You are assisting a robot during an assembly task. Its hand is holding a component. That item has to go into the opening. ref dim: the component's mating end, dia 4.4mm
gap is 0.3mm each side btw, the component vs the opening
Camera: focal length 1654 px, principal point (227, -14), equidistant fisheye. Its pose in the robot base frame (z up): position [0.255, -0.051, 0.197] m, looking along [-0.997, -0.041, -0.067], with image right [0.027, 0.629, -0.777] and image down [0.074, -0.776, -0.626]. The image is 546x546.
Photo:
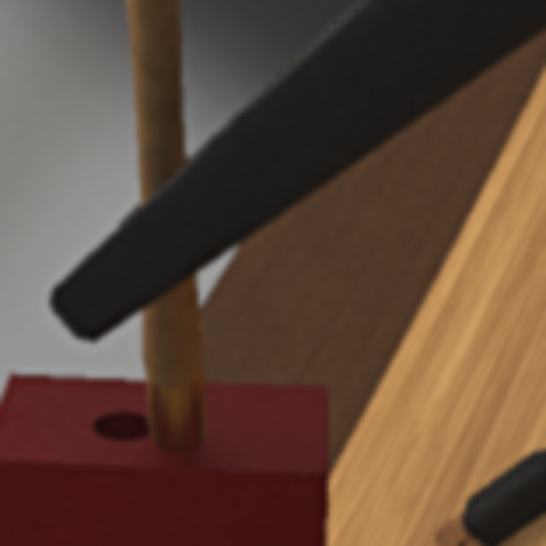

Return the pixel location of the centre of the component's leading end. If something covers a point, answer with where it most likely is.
(179, 437)

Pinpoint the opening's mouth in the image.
(124, 426)

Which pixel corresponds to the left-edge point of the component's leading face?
(153, 438)

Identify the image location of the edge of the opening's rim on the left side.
(92, 426)

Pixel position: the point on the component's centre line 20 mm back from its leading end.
(165, 215)

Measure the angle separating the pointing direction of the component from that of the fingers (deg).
48

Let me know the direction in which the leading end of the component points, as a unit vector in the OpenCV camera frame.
[0.03, 0.92, 0.40]

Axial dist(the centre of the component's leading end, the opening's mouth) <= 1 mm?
Yes

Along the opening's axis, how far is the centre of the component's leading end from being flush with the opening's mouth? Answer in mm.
1 mm

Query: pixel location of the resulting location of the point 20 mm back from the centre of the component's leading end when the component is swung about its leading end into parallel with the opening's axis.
(180, 193)

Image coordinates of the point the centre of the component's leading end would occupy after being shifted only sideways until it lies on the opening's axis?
(123, 420)

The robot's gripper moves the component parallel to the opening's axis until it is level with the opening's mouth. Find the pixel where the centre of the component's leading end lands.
(179, 442)

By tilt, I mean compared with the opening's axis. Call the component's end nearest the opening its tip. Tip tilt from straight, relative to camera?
10° away from the camera.

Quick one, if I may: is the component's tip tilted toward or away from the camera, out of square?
Away

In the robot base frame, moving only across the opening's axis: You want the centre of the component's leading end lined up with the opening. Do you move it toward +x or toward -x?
-x

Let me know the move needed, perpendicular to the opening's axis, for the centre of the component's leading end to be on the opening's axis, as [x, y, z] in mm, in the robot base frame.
[-2.6, -2.4, 3.6]

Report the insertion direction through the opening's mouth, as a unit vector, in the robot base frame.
[-0.15, -0.77, -0.61]

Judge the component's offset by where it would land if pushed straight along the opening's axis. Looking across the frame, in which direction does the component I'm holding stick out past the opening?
To the right.

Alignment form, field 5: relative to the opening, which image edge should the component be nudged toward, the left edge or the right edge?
Left edge

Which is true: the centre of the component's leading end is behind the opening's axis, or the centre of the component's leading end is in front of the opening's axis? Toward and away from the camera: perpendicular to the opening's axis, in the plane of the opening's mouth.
In front

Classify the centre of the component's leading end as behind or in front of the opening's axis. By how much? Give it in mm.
3 mm in front

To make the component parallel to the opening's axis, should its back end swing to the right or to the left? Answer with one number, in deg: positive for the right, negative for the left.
3

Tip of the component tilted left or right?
Right
